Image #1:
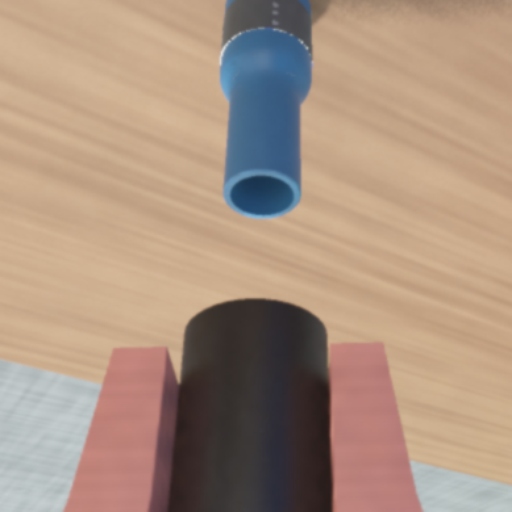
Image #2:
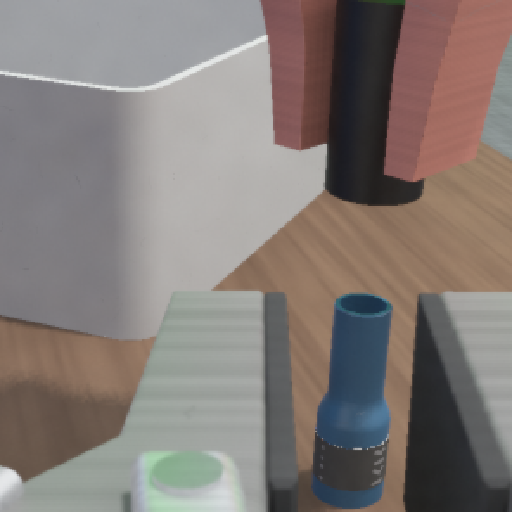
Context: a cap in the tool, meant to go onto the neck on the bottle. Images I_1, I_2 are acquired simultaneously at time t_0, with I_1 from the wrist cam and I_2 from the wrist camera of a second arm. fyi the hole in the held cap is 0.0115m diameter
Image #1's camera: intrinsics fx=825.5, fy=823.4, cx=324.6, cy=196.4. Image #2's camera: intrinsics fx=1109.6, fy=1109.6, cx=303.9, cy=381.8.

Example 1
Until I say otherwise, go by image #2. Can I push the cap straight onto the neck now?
Yes. It's lined up and straight, so push it straight on.
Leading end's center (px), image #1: (256, 334)
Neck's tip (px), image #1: (262, 196)
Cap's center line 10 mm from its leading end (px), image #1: (253, 416)
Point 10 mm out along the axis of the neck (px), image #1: (260, 258)
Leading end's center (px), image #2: (373, 190)
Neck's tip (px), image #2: (363, 304)
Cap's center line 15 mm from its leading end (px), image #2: (381, 100)
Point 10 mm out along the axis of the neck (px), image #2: (368, 250)
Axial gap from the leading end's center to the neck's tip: 20.7 mm
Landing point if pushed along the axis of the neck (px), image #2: (363, 304)
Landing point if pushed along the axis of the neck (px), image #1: (261, 195)
